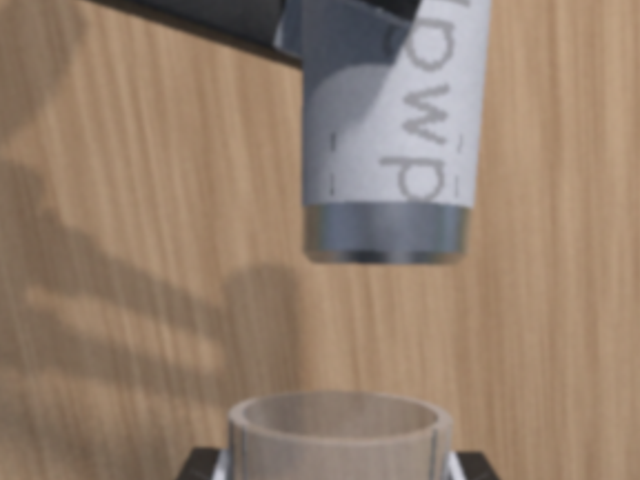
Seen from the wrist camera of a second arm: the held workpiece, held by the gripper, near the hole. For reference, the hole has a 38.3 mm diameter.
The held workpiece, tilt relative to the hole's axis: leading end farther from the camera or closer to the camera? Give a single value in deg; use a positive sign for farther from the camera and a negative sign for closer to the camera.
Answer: 0
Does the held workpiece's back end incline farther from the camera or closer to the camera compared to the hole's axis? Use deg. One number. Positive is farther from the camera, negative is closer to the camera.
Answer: 0
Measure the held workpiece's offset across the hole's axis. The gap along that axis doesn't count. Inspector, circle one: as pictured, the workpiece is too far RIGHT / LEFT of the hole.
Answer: Right
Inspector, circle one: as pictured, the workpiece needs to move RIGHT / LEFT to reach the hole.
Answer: Left
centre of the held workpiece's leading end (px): (383, 264)
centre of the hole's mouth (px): (339, 411)
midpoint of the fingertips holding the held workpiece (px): (408, 34)
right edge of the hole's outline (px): (437, 414)
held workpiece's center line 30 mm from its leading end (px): (392, 74)
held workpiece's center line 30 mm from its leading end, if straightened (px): (392, 74)
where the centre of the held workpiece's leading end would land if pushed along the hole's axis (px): (376, 414)
